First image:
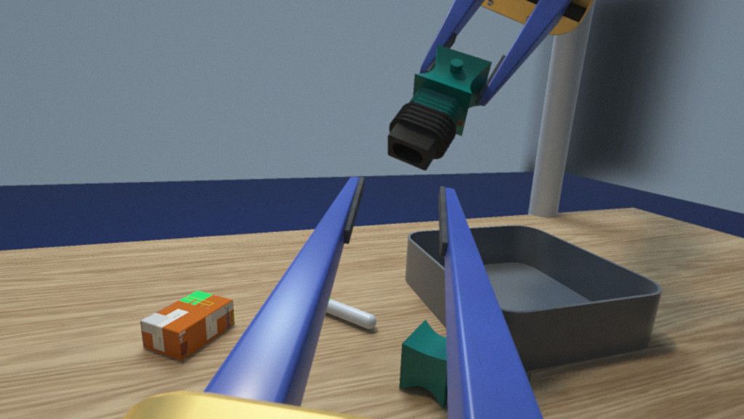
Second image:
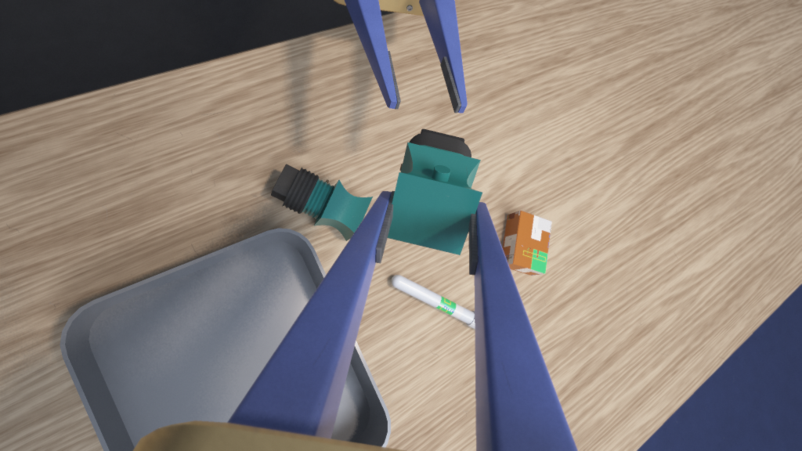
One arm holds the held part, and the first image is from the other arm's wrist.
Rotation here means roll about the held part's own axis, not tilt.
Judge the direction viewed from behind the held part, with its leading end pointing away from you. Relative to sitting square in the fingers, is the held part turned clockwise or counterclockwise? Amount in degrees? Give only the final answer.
7.8° clockwise
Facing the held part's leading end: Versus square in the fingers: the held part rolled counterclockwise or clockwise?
Counterclockwise
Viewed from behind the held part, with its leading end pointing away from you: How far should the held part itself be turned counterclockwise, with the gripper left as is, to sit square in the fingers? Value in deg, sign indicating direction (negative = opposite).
+7.8
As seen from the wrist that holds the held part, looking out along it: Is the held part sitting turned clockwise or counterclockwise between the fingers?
Clockwise
